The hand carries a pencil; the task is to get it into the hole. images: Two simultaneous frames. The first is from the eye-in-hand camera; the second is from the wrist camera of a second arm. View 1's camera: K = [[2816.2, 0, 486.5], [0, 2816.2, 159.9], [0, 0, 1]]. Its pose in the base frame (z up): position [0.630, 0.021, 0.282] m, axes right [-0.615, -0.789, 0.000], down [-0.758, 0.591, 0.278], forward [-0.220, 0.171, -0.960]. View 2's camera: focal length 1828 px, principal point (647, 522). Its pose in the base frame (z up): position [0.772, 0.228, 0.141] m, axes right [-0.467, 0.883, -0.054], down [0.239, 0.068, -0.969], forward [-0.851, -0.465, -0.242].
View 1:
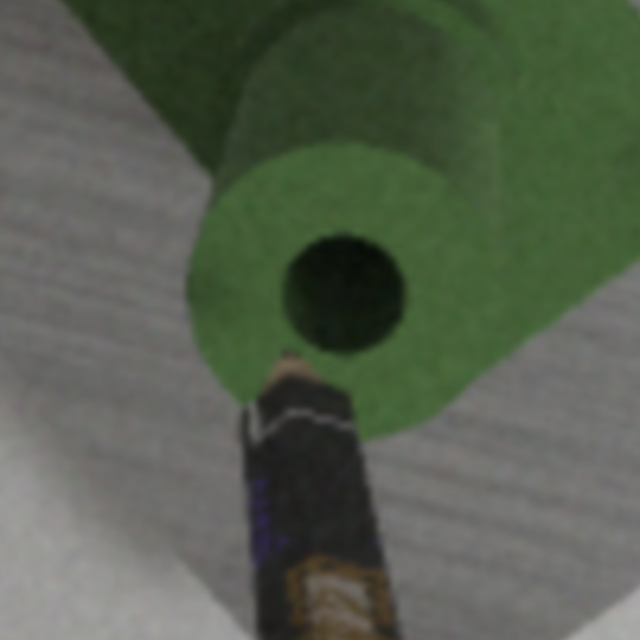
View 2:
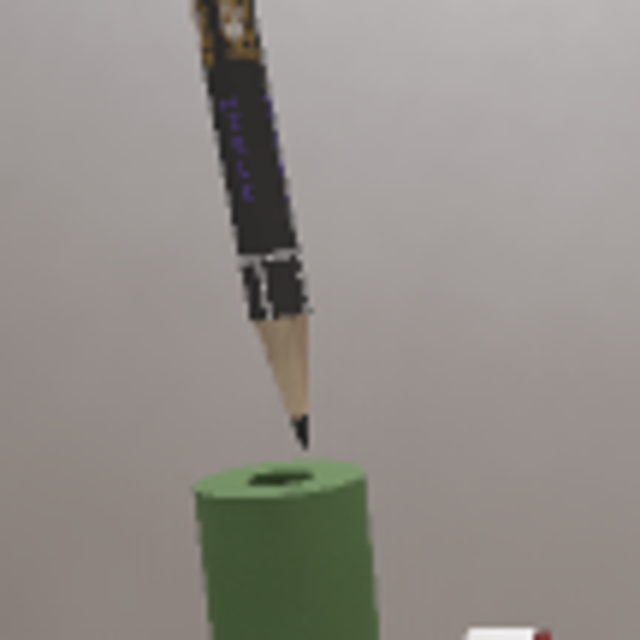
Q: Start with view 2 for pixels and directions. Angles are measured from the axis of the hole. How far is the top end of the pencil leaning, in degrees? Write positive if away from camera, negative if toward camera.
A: +6°

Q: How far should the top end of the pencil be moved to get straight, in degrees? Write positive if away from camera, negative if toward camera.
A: -6°

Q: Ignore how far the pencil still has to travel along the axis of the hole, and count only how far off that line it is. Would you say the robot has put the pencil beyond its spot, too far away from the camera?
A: No

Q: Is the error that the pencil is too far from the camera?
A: No

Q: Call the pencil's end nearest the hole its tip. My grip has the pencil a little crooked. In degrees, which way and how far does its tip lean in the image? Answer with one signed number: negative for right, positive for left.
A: -5°

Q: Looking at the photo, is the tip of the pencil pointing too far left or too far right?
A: It's pointing too far right.
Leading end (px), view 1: (288, 354)
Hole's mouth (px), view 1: (343, 294)
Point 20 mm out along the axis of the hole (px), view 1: (329, 394)
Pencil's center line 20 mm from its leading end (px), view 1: (302, 444)
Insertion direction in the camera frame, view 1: [0.00, -0.28, 0.96]
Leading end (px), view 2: (305, 448)
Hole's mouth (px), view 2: (279, 478)
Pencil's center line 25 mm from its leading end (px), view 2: (270, 260)
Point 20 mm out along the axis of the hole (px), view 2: (264, 330)
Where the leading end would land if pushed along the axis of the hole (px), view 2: (308, 480)
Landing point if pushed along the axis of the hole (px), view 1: (292, 334)

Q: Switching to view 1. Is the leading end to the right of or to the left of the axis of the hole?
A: Left
